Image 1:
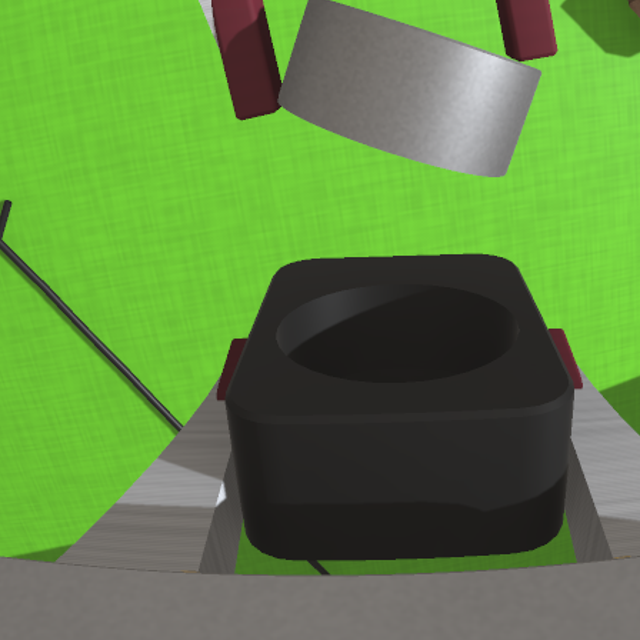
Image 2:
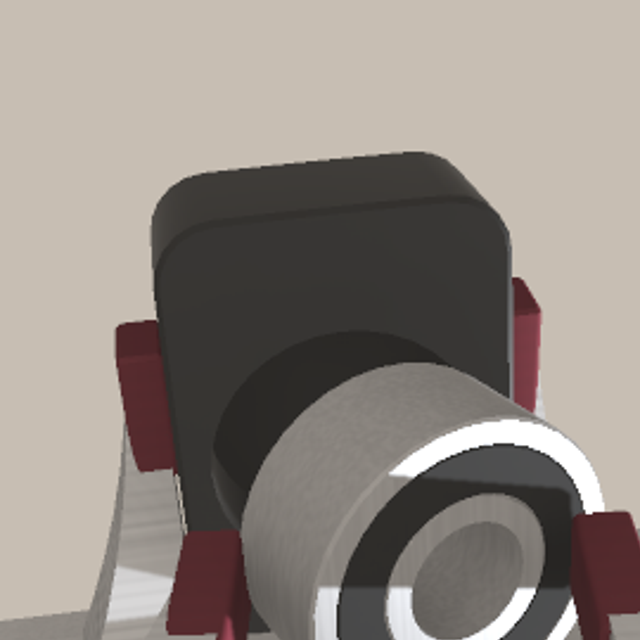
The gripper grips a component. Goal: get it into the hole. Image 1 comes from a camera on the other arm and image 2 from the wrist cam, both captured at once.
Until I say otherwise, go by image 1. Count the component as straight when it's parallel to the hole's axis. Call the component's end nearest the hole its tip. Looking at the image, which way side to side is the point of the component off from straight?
Left

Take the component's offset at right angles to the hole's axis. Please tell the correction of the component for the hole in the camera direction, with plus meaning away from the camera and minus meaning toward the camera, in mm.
-6 mm
